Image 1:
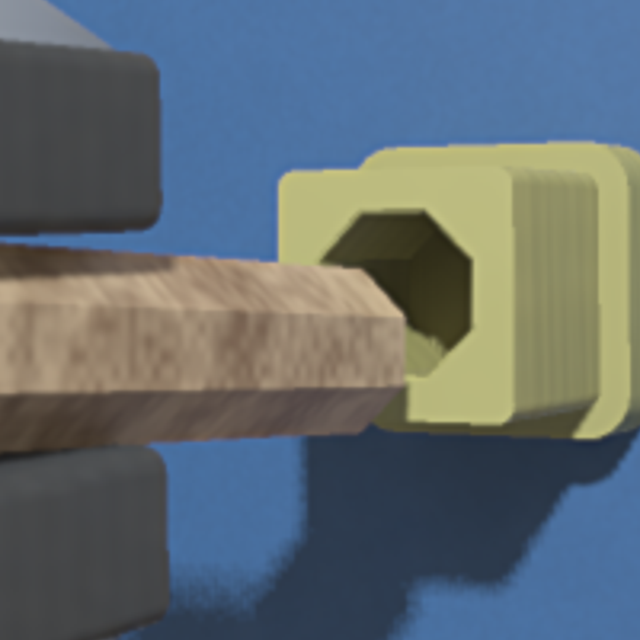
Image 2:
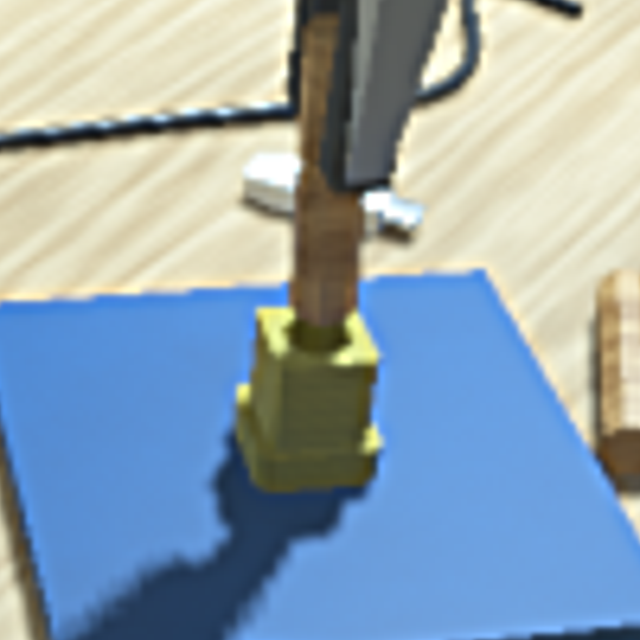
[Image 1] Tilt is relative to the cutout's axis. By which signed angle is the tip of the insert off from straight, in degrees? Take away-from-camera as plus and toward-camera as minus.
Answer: -2°
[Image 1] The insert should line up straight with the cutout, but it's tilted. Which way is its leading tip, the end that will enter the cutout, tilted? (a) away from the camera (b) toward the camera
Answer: b
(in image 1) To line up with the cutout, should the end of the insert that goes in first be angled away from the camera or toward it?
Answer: away
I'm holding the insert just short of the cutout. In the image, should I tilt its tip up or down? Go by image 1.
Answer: Up
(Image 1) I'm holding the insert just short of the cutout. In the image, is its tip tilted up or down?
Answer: Down
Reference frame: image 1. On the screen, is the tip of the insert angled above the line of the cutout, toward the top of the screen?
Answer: No
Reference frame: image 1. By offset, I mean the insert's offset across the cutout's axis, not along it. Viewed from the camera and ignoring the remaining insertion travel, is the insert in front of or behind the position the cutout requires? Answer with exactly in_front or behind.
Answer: behind
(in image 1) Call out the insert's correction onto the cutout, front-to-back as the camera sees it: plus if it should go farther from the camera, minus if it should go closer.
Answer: -1.0 mm
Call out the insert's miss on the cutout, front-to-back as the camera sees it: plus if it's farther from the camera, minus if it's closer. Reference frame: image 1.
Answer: +1.0 mm
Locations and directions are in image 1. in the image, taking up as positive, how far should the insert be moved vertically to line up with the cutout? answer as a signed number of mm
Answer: +3.1 mm
